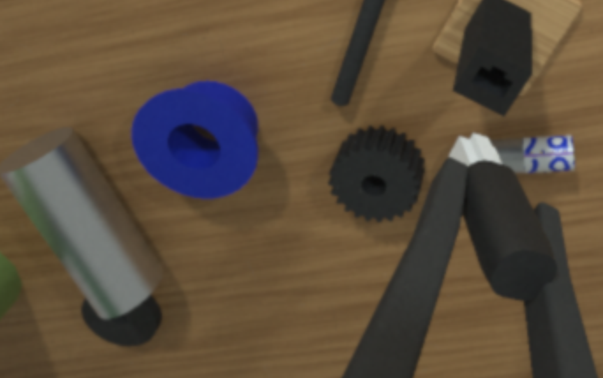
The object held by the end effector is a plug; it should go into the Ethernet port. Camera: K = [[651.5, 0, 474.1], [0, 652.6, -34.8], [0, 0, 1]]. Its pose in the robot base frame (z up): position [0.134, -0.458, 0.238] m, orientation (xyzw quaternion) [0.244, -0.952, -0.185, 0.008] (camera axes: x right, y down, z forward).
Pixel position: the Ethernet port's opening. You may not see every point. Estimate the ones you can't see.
(492, 82)
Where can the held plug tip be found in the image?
(471, 150)
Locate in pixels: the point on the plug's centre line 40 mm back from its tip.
(514, 252)
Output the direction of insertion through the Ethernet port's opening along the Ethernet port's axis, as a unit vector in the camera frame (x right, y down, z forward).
[0.07, -0.36, 0.93]
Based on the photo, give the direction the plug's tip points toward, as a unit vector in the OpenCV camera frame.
[-0.25, -0.32, 0.91]
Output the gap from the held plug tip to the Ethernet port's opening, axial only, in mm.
32.3 mm
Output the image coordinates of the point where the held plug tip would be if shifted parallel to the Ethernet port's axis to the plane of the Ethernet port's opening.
(479, 90)
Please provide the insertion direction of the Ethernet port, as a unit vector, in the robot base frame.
[0.00, 0.00, -1.00]
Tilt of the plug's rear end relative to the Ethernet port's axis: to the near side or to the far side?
near side
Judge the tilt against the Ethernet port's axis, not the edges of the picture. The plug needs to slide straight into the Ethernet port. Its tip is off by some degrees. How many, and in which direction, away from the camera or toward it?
3 degrees, away from the camera.
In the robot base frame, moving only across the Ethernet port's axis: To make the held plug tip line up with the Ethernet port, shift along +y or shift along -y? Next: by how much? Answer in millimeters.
-y, 4.8 mm
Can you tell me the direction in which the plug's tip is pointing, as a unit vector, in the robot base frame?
[0.27, 0.17, -0.95]
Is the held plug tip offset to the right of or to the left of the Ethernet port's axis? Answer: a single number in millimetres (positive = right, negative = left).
-3.9
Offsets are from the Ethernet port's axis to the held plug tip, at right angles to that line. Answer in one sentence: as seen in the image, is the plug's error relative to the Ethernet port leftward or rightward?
Its error is leftward.
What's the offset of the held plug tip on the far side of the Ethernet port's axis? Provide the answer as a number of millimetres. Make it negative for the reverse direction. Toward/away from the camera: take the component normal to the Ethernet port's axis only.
+3.5
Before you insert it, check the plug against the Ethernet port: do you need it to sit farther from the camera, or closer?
Closer
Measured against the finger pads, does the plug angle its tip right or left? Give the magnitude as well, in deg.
left, 16 deg
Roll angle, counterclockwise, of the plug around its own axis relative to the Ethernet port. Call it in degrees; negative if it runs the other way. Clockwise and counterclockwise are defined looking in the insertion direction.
0
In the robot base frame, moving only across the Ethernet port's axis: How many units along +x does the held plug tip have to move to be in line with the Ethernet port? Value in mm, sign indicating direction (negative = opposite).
-2.3
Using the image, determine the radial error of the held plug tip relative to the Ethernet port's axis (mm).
5.3 mm
